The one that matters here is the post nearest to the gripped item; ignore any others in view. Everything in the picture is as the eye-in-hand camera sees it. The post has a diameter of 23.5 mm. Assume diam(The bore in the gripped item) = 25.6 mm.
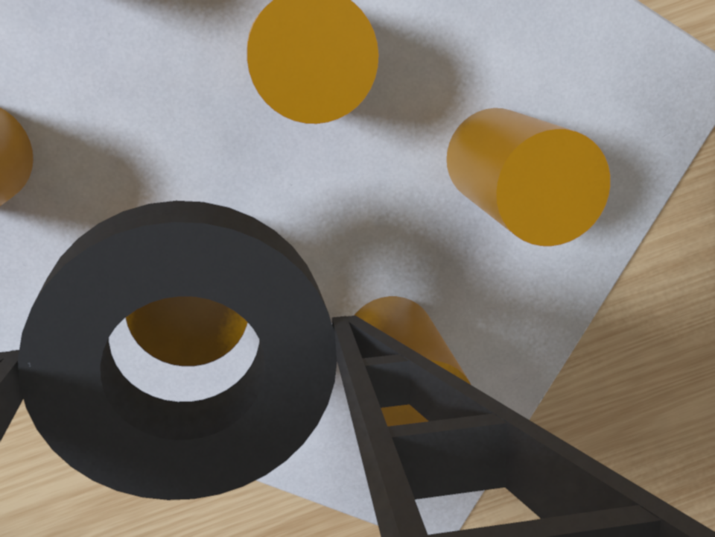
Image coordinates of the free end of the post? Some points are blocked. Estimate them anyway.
[187, 311]

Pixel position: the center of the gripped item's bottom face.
[185, 337]

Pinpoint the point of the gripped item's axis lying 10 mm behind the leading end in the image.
[184, 363]

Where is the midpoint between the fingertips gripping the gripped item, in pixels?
[185, 348]

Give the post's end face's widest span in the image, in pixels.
125 px

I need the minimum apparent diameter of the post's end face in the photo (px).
113 px

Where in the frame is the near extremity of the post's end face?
[199, 254]

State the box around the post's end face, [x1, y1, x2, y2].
[124, 252, 249, 366]

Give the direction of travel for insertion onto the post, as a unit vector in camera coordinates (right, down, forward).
[-0.14, -0.31, 0.94]

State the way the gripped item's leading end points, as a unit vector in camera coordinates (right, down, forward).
[-0.20, -0.35, 0.92]

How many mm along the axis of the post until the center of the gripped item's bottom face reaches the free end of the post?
14.0 mm

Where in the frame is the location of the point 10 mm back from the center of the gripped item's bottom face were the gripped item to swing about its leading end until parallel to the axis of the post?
[181, 361]

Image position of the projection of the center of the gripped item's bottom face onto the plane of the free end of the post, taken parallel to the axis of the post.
[191, 308]

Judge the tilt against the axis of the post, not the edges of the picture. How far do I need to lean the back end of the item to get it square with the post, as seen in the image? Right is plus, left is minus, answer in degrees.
-4°

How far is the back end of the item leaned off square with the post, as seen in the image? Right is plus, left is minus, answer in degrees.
4°

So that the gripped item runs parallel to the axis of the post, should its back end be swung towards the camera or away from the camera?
towards

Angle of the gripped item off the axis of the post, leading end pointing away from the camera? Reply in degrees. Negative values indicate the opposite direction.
-2

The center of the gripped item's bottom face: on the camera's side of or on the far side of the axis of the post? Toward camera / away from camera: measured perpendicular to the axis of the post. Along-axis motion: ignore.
camera's side
